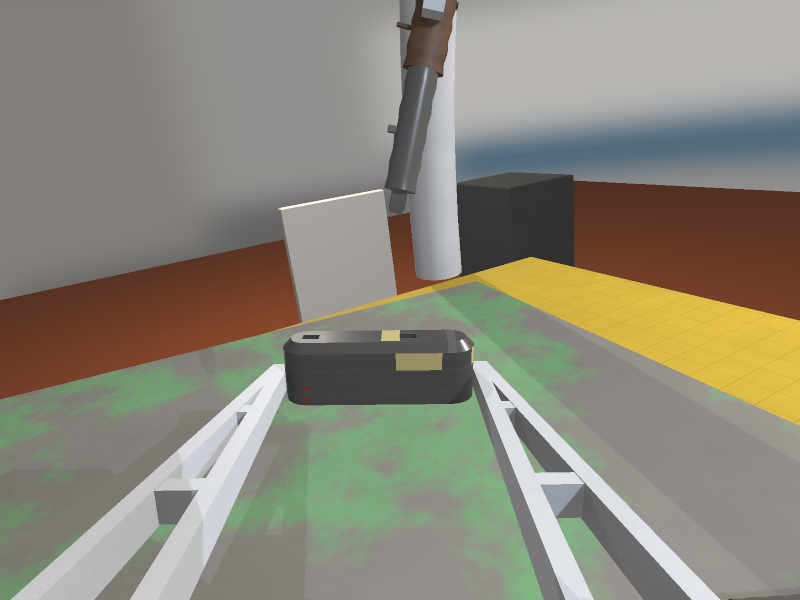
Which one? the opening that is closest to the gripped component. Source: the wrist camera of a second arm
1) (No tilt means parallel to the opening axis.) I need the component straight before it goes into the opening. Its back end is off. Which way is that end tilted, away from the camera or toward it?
Away from the camera.
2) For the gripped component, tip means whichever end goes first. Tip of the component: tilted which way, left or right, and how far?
11.8° to the left
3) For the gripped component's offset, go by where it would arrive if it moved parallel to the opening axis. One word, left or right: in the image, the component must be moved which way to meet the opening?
right
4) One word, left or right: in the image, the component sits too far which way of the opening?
left
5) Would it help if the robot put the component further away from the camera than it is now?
No
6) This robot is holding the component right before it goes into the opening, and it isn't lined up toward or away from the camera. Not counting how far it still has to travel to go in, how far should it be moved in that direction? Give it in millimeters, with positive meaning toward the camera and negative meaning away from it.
+3.2 mm
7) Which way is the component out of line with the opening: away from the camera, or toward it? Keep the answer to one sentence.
It is out of line away from the camera.
